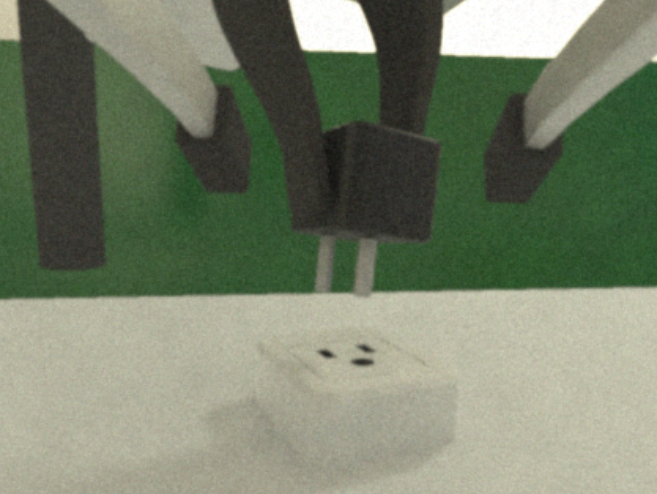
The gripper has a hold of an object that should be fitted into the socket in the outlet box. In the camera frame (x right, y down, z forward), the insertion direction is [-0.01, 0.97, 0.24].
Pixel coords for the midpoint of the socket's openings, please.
(353, 356)

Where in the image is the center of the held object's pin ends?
(351, 295)

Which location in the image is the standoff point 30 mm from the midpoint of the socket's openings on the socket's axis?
(354, 251)

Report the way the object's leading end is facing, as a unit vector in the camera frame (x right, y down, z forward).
[-0.11, 0.99, 0.06]

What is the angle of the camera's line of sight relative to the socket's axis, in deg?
72°

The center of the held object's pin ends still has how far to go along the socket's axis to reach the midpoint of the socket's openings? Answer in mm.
18.1 mm

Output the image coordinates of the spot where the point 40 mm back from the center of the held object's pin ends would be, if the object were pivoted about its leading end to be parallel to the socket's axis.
(352, 144)

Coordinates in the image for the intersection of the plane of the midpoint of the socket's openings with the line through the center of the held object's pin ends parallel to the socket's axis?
(350, 358)

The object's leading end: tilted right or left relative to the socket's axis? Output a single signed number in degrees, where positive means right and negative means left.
-6

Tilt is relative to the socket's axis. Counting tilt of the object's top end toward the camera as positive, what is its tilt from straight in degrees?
-10°

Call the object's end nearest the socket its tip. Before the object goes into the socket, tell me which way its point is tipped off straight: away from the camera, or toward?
Toward

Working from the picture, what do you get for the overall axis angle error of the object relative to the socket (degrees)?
12°
